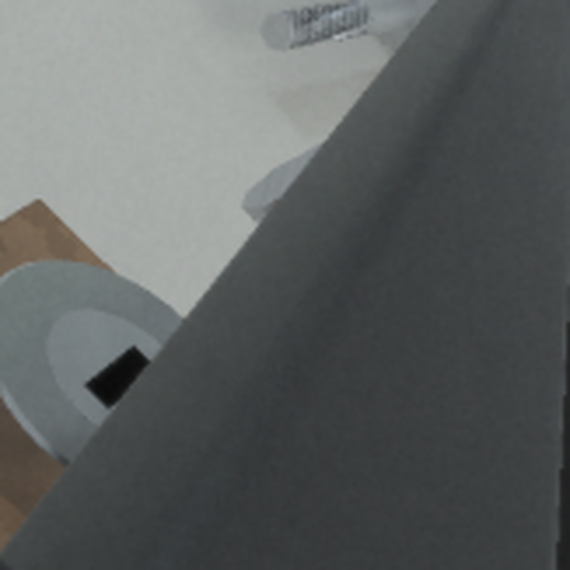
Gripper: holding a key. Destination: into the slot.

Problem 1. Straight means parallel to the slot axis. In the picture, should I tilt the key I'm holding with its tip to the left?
No
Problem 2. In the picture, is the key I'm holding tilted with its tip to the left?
Yes
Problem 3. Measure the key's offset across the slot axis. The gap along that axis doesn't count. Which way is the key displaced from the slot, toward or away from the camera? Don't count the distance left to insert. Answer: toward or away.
away
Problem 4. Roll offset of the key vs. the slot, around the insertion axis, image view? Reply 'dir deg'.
ccw 21
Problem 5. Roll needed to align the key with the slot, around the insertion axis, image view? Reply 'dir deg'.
cw 21
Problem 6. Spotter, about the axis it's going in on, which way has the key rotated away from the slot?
Counterclockwise
